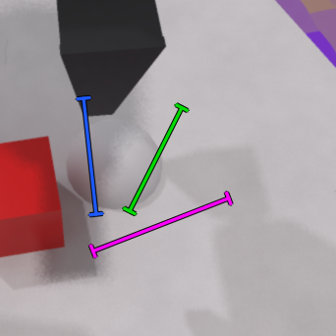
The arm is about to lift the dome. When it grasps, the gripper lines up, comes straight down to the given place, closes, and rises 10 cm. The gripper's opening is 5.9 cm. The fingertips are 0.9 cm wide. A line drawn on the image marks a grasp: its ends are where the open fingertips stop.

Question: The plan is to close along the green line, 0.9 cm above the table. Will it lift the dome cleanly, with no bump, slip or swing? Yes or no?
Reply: No
